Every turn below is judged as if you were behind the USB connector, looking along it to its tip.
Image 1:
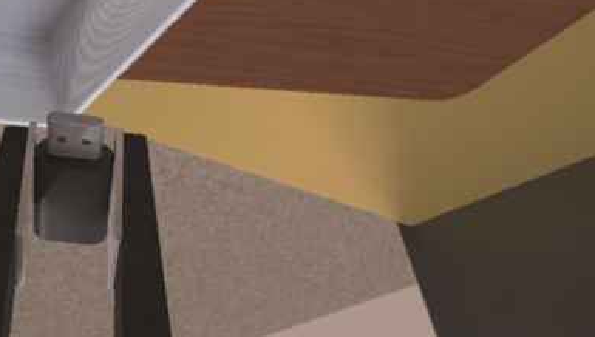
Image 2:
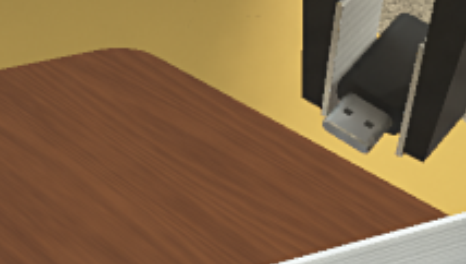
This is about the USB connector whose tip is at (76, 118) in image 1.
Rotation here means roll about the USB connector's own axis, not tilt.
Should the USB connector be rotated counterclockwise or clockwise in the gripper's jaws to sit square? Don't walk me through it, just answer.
clockwise

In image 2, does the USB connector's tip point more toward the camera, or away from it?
toward
